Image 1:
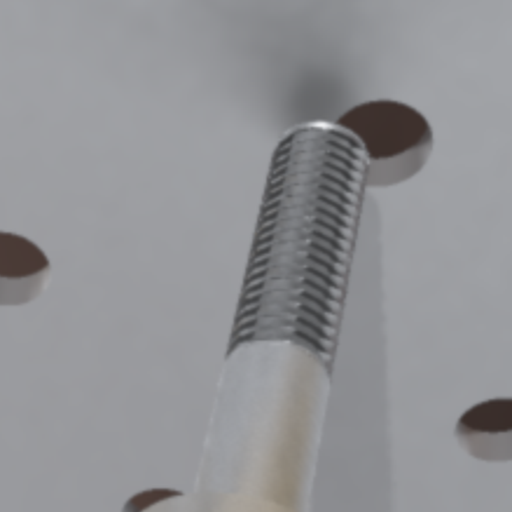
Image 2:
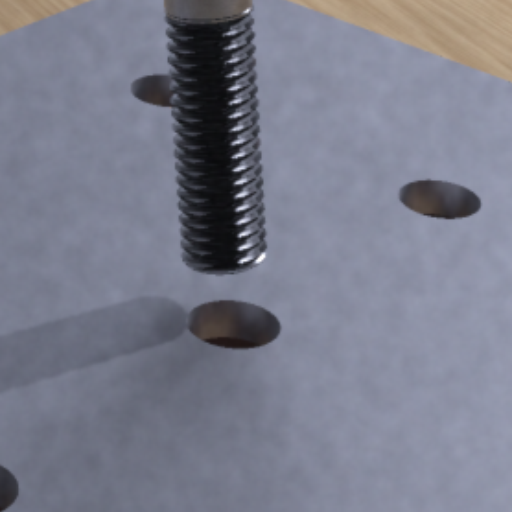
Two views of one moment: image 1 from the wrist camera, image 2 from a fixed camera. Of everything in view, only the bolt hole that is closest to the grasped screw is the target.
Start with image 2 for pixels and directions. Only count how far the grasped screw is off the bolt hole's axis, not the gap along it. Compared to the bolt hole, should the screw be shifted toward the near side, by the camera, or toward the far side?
Toward the near side, 7 mm.

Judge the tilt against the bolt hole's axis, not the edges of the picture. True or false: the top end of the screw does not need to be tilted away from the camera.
True

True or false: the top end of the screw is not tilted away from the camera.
False

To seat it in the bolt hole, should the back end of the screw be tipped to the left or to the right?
right

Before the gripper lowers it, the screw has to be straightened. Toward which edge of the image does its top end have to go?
Right

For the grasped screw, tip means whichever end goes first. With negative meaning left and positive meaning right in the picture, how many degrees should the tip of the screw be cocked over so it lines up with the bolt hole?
-9°

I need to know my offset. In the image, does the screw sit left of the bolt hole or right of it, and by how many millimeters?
Left of it, 2 mm

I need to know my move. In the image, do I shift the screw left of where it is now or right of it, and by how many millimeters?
Right of it, 2 mm
